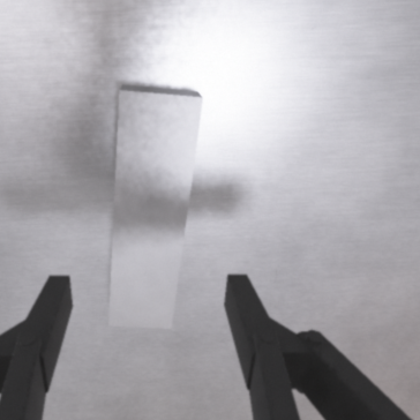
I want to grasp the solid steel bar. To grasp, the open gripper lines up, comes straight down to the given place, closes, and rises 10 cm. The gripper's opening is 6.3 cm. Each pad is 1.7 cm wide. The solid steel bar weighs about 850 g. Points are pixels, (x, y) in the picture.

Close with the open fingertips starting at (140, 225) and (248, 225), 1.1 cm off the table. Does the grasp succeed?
No.
